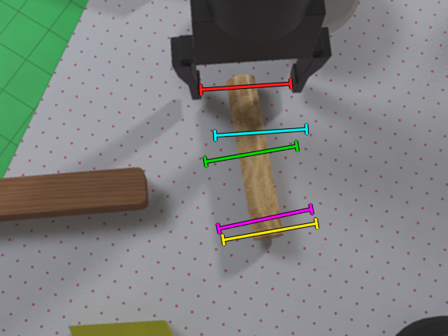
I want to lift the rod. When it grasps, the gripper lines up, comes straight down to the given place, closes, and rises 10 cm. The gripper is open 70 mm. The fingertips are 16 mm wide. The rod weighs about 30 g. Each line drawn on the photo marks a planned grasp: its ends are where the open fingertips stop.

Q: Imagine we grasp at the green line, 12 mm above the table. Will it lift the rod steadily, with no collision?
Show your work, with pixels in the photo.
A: Open fingertips: (205, 161) and (296, 146)
Way in: clear.
The fingers overlap it by 11 mm from their tips.
Width at the pads: 22 mm
Once gripped, the pads press on it about 5° from head-on.
Weight: about 30 g
Center of mass: (253, 156), 2 mm horizontally from the middle of where it's gripped
The pads can hold that.
Answer: Yes.
